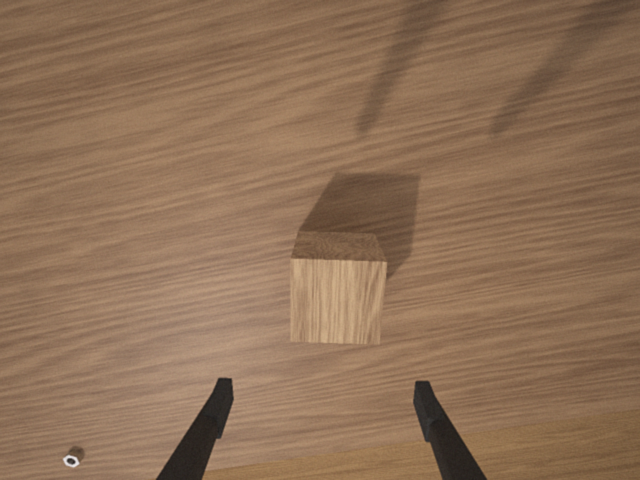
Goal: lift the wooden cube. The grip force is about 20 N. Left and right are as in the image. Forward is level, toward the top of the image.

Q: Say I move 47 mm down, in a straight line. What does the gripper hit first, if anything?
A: Nothing

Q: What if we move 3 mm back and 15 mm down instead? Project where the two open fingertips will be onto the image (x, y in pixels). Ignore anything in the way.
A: [242, 368] and [404, 370]

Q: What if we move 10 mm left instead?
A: [209, 388] and [389, 391]
